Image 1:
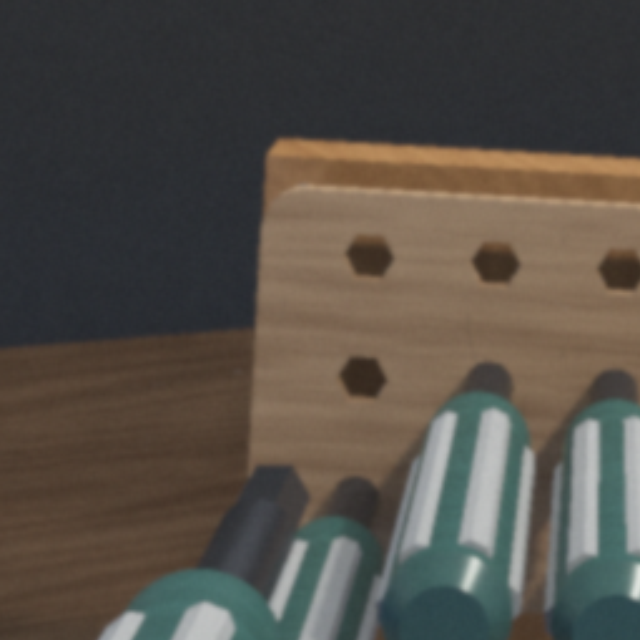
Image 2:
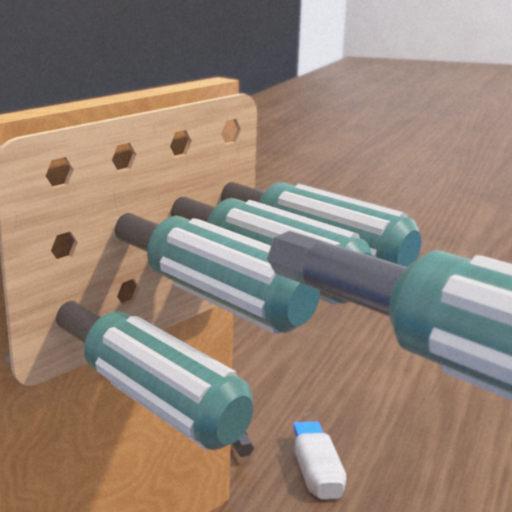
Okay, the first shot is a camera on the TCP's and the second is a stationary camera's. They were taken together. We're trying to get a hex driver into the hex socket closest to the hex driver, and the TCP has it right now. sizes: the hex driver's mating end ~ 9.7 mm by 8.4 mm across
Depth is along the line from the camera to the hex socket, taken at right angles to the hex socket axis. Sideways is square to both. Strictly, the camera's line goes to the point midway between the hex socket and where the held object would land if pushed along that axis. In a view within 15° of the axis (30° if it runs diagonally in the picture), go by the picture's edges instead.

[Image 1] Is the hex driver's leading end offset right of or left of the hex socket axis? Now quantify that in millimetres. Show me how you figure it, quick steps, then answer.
Leading end at (275, 494), hex socket at (368, 257)
Gap along the axis ≈ 82.0 mm
Pushed straight in, it lands at (378, 258)
Its miss has a component of 9.3 px right
Scale that way ≈ 5.2 px/mm
Offset = 9.3 / 5.2 = 1.8 mm
Final answer: 1.8 mm right
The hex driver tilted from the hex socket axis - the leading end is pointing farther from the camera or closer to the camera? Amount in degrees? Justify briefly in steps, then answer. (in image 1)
If it were straight, the hex driver would be seen about 31° from end-on
It's seen about 30° from end-on
Its tail end leans 31 - 30 = 1° closer to the camera, so its leading end points farther from the camera
Final answer: 1° farther
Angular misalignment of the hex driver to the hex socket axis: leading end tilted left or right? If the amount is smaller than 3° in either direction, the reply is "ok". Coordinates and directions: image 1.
ok
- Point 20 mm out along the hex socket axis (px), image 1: (349, 300)
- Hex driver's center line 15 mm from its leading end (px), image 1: (244, 559)
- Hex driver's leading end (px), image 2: (279, 251)
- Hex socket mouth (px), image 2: (59, 172)
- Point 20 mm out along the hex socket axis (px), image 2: (99, 187)
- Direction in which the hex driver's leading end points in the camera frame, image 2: [-0.62, -0.22, 0.75]
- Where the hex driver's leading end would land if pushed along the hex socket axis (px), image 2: (65, 171)
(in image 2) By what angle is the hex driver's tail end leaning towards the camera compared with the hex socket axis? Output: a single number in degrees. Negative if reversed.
1
